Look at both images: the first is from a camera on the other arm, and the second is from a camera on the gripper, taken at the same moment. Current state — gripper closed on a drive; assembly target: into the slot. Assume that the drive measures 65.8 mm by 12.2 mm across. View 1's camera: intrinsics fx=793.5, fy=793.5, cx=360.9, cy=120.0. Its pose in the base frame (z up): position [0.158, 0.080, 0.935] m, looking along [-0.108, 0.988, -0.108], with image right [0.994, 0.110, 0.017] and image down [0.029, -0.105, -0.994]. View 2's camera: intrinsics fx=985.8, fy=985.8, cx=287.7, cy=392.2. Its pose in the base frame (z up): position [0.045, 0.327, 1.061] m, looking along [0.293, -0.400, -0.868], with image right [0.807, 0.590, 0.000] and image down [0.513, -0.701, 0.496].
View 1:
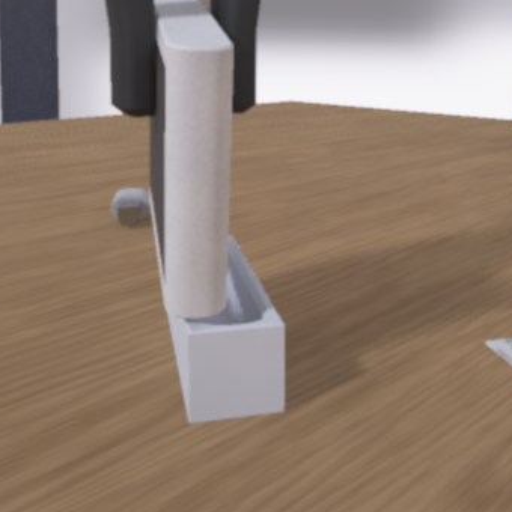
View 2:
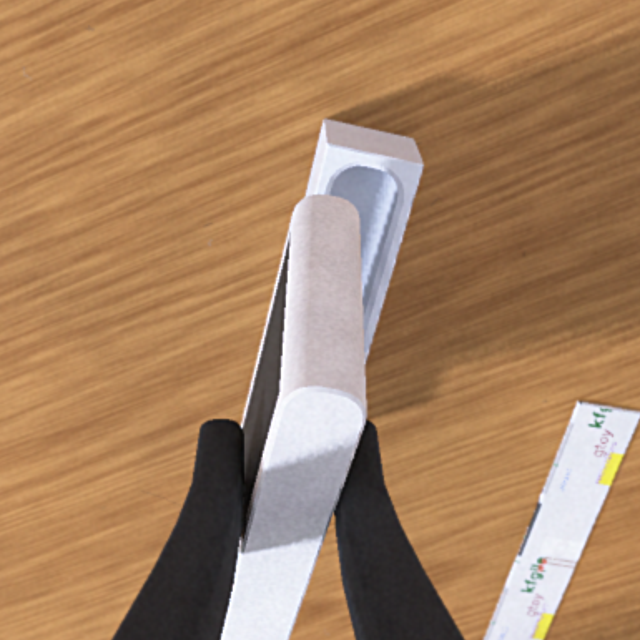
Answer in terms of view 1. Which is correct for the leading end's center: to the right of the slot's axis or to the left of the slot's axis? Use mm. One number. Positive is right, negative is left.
-7
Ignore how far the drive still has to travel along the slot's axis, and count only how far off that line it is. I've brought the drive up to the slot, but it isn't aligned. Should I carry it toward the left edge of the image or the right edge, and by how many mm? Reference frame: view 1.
The right edge, 7 mm
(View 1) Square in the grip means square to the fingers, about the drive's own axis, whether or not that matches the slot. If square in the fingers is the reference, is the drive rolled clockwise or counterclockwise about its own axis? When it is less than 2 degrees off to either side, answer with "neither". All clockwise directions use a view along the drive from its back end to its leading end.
clockwise
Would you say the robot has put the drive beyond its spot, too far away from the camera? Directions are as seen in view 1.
No
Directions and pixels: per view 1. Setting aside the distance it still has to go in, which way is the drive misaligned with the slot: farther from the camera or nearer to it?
Nearer
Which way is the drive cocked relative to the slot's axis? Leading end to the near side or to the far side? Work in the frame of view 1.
far side
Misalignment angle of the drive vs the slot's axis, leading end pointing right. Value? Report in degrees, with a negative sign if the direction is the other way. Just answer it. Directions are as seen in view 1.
-1
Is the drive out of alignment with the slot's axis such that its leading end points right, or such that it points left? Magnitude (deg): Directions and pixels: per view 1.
left, 1 degree
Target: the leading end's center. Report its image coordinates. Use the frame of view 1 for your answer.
(183, 247)
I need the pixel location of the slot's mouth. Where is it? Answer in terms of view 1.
(214, 274)
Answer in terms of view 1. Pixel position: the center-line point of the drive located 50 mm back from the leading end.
(185, 36)
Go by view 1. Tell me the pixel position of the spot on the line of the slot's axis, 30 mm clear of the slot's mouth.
(214, 150)
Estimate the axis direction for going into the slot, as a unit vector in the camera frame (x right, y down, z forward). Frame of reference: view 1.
[-0.02, 0.99, 0.11]
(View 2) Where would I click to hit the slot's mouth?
(330, 324)
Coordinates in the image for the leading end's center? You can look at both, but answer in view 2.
(293, 338)
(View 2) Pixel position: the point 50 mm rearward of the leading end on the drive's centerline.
(283, 526)
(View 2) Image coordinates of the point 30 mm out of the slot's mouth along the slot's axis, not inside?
(336, 397)
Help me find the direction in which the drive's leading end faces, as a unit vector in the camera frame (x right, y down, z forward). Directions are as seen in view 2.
[0.04, -0.64, 0.76]
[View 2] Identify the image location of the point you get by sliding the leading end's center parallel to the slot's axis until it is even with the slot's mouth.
(293, 322)
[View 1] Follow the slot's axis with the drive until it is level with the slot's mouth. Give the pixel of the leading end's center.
(183, 277)
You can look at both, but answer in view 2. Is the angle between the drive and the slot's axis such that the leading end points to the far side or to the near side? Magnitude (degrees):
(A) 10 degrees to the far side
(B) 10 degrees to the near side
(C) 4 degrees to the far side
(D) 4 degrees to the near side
B
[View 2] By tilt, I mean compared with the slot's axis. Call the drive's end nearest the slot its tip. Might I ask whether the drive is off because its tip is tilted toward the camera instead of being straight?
Yes
